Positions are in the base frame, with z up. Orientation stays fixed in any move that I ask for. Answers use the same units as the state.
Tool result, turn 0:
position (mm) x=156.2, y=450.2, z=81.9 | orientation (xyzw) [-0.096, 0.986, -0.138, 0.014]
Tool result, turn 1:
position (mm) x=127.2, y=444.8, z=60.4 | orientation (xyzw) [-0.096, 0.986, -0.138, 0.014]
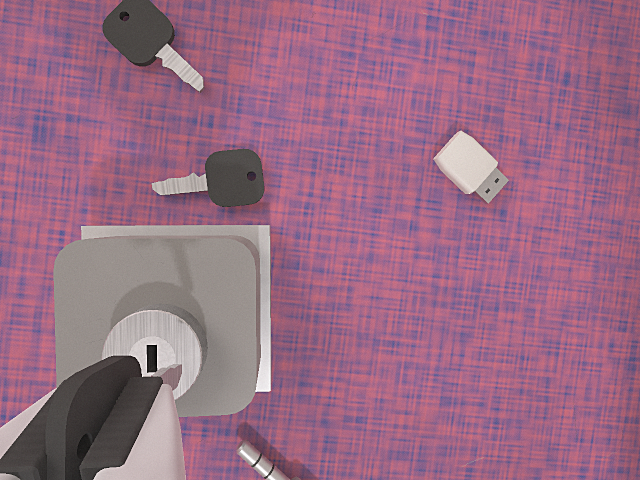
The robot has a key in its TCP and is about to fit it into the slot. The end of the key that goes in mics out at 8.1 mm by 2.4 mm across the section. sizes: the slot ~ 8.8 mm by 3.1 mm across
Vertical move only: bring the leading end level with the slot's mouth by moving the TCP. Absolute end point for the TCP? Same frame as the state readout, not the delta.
x=127.2, y=444.8, z=47.9
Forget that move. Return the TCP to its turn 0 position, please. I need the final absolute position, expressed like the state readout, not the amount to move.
x=156.2, y=450.2, z=81.9
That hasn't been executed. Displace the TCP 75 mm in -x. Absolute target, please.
x=52.2, y=444.8, z=60.4
